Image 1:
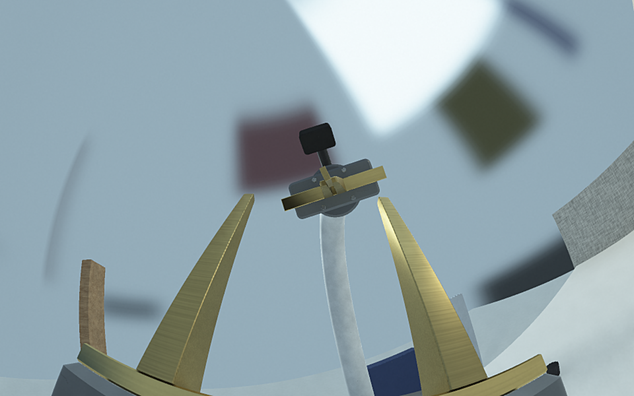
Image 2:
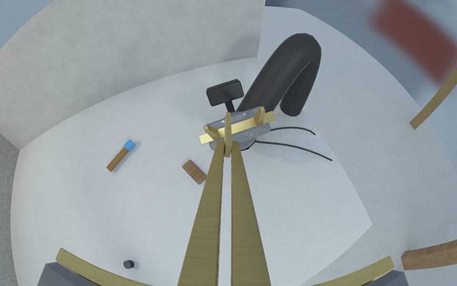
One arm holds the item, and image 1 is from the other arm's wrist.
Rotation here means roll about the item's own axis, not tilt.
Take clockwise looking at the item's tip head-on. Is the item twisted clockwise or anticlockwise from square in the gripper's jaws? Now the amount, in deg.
anticlockwise, 8 deg
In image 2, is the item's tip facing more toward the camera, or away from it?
away
